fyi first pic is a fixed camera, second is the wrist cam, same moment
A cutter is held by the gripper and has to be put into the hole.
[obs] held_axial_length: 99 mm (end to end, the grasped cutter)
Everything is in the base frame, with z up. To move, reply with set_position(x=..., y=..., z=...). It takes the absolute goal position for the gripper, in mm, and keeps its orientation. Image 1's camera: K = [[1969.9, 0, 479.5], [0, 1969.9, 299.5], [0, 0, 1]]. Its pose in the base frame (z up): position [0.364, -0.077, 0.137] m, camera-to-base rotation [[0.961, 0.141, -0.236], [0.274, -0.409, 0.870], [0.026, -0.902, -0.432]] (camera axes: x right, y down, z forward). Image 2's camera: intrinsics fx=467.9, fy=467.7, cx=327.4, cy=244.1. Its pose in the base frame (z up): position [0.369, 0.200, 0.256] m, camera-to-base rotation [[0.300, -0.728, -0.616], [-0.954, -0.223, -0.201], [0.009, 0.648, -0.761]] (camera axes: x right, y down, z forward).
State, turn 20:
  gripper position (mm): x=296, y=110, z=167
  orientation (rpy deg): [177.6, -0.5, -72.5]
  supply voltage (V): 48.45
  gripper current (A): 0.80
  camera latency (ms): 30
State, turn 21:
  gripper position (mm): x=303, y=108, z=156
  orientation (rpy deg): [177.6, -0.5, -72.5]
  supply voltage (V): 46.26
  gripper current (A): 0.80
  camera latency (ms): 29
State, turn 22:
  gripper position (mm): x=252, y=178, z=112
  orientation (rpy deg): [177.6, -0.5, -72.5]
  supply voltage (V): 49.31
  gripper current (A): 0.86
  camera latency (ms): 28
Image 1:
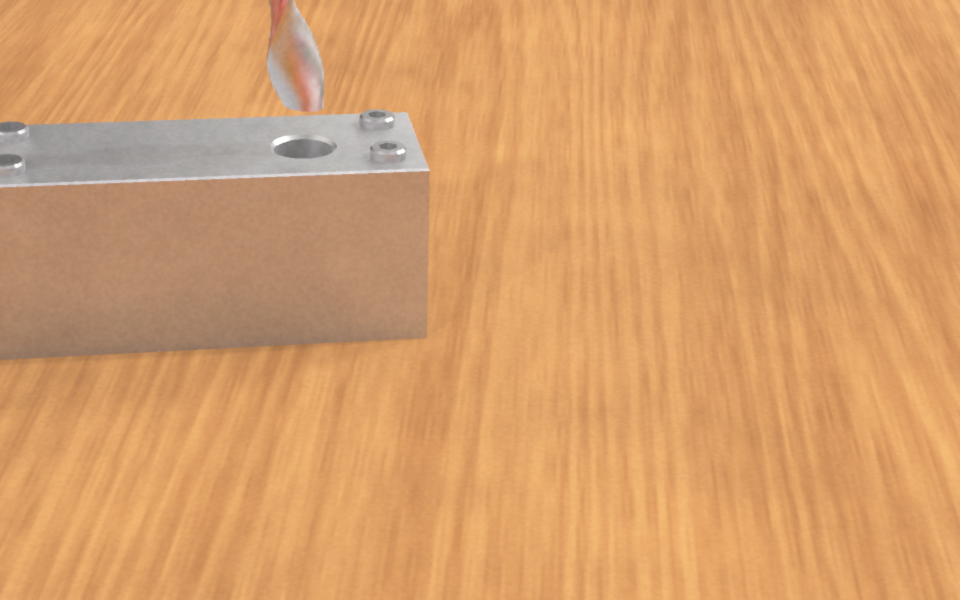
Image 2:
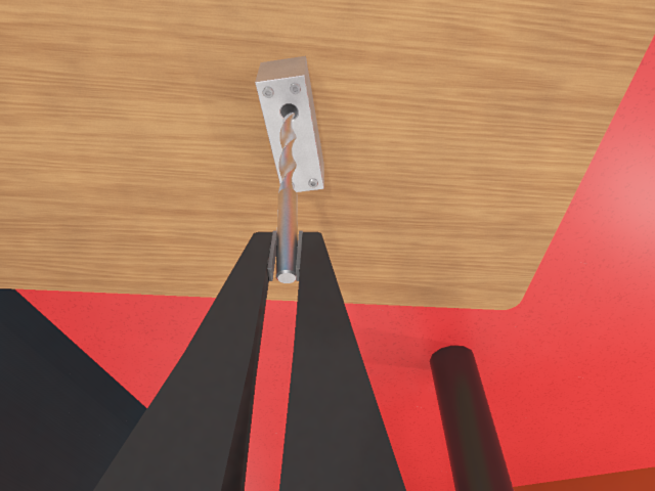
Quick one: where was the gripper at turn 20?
x=296, y=110, z=167
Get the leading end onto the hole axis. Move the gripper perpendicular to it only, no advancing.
set_position(x=252, y=178, z=112)
